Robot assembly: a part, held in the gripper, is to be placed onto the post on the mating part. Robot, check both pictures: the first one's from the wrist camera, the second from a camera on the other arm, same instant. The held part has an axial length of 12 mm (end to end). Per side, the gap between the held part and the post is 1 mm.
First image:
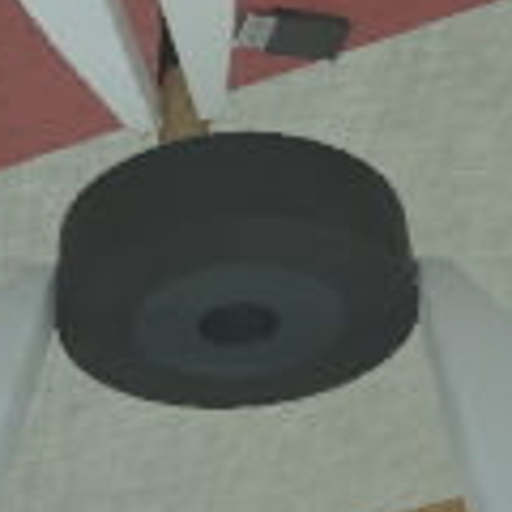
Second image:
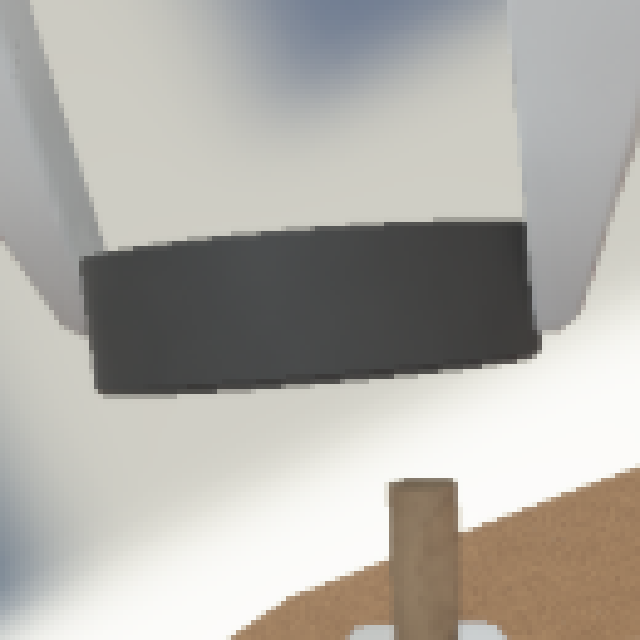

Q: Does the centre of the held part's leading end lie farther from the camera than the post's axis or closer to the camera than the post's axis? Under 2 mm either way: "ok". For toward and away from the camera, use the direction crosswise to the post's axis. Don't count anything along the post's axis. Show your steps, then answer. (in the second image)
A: The second image: leading end at (320,375), post at (422,483)
The first image: leading end at (232,240), post at (180,214)
Let g be the gap along the axis, d the offset away from the second image's camera, and s the offset to the right in the second image
s ≈ -9.8 mm
In the second image it looks 10.6 mm out along the axis: 0.98 g + 0.19 d + 0.01 s = 10.6
In the first image it looks 3.0 mm out along the axis: 0.77 g + 0.59 d + 0.24 s = 3.0
Solving: g = 12.3 mm, d = -6.9 mm
So: Closer
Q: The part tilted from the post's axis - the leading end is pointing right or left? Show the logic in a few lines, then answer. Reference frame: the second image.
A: Leading end at (320,375)
10 mm back along its center line: (310,269)
If it were straight, that would be at (315,269)
The difference has a component of 5.1 px left
At about 10.57 px/mm, that's 5.1 / 10.57 = 0.5 mm
Its back end leans asin(0.5 / 10) = 3° that way, so its leading end points right
So: Right
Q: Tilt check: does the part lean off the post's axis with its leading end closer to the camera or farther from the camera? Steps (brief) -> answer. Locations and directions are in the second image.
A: If it were straight, the part would be seen about 84° from end-on
It's seen about 88° from end-on
Its back end leans 88 - 84 = 4° farther from the camera, so its leading end points closer to the camera
So: Closer
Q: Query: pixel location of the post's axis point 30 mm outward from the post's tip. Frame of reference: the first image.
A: (172,405)
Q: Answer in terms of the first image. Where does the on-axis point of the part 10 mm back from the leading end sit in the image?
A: (237,309)
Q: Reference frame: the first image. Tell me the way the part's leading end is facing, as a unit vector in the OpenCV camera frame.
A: [-0.05, -0.82, 0.57]
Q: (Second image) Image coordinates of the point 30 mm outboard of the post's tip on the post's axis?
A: (414,181)
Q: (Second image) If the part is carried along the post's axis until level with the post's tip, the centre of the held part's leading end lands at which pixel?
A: (326,499)
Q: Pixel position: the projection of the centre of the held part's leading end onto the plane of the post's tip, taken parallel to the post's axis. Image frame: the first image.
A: (232,167)
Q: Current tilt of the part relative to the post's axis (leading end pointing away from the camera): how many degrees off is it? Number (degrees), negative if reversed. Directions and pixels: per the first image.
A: -3
